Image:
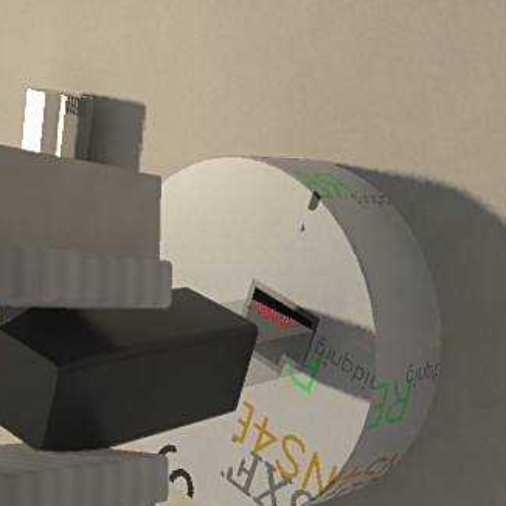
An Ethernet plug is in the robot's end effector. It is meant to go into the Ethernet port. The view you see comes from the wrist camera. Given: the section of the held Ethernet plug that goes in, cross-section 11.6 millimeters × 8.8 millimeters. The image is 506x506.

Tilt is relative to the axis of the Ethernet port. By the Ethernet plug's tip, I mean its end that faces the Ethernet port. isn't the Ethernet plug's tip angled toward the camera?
no

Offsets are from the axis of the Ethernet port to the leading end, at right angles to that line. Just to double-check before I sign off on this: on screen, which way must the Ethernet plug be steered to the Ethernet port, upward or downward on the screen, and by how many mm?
Upward, 2 mm

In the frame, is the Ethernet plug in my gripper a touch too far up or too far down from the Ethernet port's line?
down

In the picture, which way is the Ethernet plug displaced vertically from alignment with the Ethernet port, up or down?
Down

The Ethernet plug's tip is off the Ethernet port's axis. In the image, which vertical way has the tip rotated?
Up

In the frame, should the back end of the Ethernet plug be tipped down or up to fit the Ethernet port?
up

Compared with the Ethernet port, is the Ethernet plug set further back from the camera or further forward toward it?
Further forward

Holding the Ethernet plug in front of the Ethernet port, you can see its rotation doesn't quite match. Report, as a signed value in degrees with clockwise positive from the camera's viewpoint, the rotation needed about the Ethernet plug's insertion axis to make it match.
+2.7 degrees
